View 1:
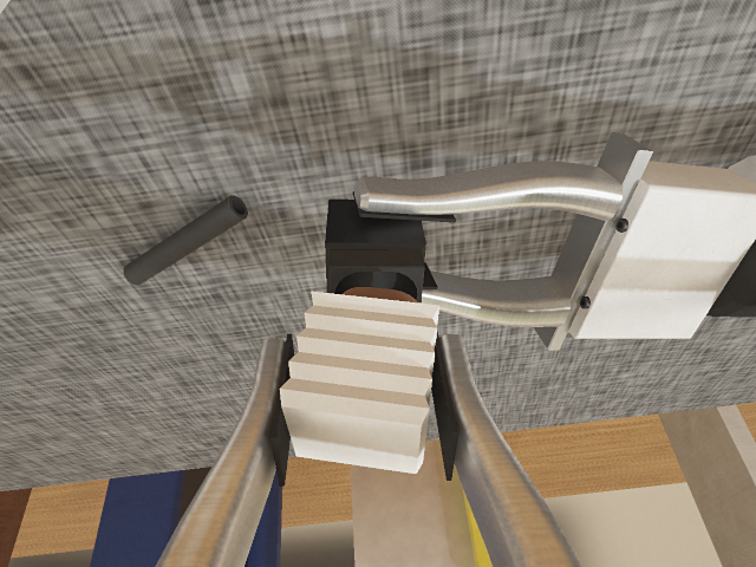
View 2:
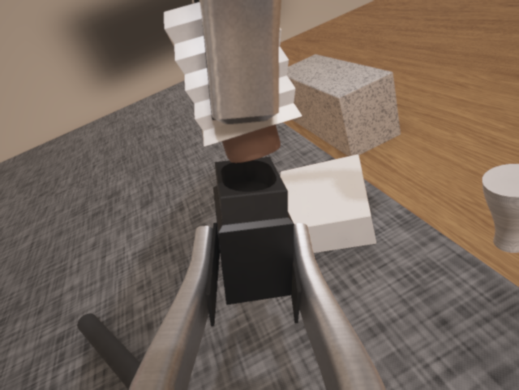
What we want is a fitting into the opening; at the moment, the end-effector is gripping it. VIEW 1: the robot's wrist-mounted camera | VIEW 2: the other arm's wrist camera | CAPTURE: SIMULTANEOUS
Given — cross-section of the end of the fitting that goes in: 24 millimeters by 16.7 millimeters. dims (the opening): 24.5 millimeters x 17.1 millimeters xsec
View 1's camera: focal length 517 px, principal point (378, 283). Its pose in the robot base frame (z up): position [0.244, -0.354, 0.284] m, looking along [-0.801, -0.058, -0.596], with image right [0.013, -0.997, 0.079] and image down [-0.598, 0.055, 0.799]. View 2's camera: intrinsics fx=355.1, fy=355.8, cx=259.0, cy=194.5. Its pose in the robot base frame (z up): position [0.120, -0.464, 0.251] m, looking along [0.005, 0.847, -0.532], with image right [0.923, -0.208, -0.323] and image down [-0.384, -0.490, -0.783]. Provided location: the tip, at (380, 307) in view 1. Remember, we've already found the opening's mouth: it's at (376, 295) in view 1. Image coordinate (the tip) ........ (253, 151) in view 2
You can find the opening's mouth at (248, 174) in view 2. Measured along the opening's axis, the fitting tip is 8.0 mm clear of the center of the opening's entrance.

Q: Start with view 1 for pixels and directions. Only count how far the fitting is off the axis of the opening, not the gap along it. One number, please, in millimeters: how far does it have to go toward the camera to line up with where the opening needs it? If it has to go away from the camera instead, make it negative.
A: -1.8 mm

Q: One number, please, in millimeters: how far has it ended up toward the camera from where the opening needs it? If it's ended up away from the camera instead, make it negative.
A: +1.8 mm

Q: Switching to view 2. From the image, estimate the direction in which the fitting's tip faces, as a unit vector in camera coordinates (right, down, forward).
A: [0.27, 0.91, 0.32]

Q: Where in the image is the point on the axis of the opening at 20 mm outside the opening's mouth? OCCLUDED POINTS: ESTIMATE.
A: (244, 113)

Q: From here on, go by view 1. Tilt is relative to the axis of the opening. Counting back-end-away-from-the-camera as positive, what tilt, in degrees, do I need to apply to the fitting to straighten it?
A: -11.6 degrees

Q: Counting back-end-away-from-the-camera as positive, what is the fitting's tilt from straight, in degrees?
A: 11.6 degrees

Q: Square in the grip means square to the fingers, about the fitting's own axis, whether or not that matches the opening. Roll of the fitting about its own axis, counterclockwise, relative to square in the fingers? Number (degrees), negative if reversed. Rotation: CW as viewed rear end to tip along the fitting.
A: 1.2

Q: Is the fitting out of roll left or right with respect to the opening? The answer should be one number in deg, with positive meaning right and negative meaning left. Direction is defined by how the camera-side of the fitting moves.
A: -1.4

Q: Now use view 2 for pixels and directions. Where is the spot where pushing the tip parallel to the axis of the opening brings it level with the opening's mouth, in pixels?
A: (254, 174)

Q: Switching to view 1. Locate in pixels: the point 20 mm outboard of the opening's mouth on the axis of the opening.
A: (378, 340)

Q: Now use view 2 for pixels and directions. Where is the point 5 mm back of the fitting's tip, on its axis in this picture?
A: (248, 135)

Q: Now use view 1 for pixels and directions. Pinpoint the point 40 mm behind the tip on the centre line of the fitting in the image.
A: (353, 439)

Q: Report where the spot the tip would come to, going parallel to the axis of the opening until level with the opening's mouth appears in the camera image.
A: (378, 290)

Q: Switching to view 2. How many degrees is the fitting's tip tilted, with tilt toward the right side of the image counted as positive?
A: 13.5°

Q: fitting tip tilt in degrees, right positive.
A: 13.5

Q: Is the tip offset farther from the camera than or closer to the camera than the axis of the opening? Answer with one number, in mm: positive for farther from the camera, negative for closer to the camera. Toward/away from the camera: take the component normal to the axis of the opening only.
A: -0.5
